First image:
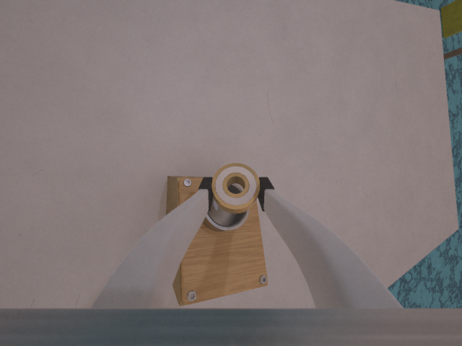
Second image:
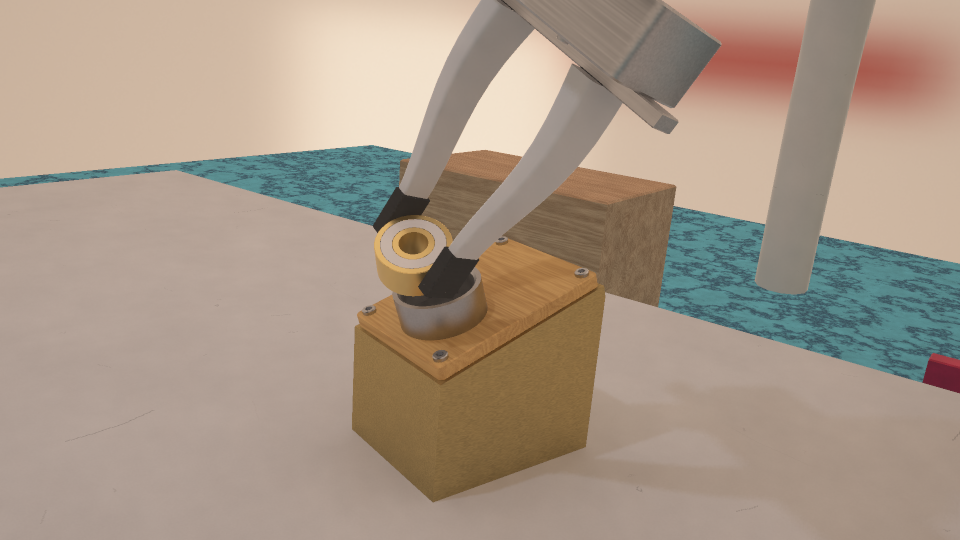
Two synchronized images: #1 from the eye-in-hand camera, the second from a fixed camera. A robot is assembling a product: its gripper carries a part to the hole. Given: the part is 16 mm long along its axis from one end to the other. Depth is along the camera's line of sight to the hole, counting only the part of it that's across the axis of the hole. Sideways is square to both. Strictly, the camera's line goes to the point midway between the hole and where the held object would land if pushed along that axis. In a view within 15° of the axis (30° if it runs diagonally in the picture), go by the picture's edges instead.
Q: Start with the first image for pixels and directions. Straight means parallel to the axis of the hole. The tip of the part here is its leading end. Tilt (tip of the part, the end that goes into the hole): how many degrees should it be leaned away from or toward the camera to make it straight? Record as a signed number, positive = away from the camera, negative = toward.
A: -21.0°
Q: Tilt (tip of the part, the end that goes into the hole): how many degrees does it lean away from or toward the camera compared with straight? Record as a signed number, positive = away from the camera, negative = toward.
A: 21.0°
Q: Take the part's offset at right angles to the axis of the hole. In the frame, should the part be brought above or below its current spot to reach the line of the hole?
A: Below
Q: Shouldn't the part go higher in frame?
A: No
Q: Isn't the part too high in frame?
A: Yes
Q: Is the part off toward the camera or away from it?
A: away
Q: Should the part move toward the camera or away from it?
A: toward
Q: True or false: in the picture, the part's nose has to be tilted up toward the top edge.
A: True
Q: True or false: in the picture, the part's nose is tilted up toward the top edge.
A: False
